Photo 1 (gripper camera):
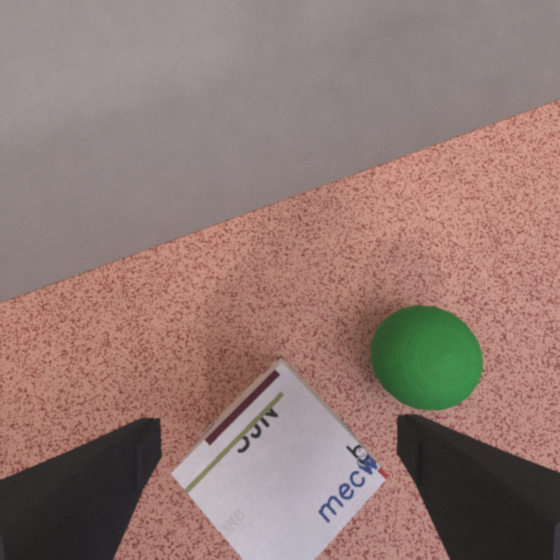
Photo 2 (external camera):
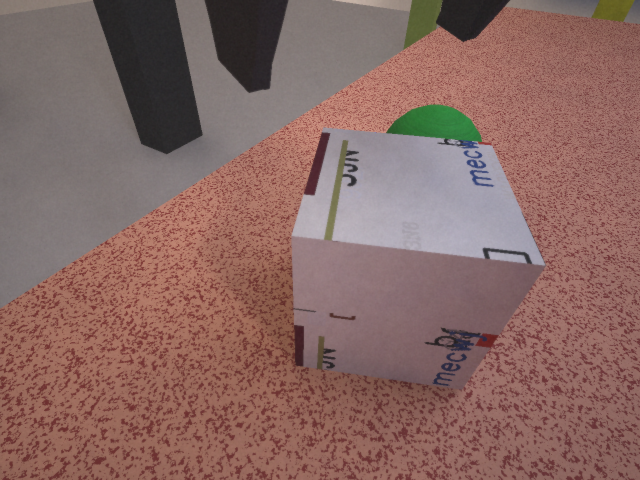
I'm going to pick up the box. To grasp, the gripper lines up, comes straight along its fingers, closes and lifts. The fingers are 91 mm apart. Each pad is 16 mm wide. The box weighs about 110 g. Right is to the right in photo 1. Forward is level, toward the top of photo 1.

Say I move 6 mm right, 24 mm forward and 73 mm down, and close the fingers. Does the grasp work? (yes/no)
no

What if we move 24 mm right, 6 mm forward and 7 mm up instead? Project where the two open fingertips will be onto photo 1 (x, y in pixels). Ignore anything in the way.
(220, 426) and (465, 422)

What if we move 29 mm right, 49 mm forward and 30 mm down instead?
(245, 315) and (425, 313)

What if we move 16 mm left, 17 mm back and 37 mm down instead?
(153, 451) and (339, 448)

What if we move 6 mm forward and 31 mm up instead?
(125, 446) and (433, 441)
